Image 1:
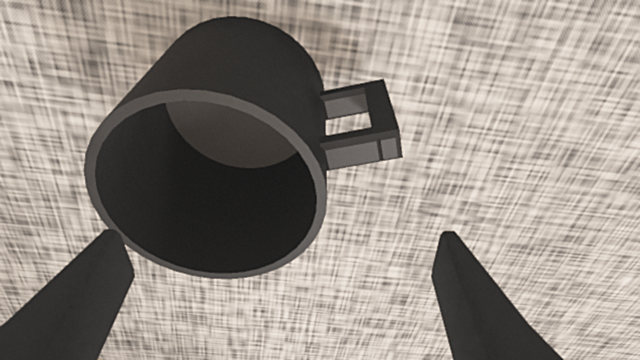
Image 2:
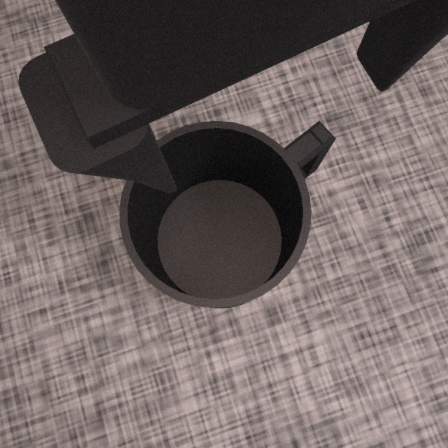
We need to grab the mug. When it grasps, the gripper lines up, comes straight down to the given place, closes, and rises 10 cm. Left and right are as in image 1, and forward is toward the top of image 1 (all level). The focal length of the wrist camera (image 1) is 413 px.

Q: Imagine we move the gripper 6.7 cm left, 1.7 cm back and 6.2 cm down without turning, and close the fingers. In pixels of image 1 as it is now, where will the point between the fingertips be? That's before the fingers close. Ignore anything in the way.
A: (130, 169)

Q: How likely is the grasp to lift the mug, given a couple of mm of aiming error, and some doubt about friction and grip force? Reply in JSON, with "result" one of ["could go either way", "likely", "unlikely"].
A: {"result": "likely"}
